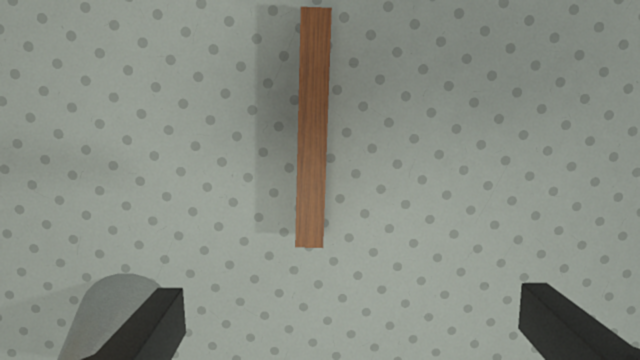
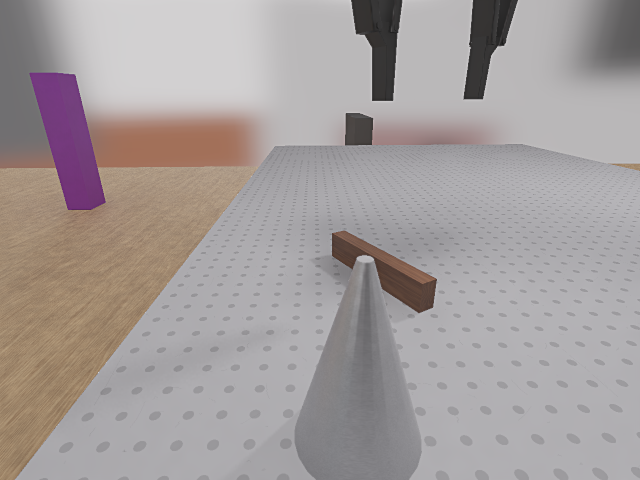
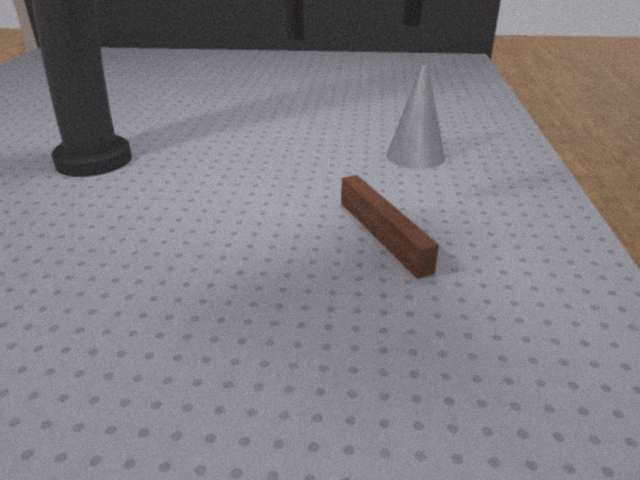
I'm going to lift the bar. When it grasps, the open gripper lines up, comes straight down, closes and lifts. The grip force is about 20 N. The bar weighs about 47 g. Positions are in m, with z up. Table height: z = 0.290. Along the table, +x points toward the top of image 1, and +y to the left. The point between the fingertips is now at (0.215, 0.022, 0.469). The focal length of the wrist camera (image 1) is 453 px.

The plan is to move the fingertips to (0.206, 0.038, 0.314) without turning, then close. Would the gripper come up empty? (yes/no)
no

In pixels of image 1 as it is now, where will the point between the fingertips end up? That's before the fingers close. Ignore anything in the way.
(308, 209)

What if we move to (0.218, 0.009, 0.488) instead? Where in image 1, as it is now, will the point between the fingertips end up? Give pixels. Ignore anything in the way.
(407, 332)

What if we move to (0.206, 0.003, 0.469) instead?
(413, 336)

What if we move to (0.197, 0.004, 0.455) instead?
(401, 338)

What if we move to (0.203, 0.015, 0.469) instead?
(374, 343)
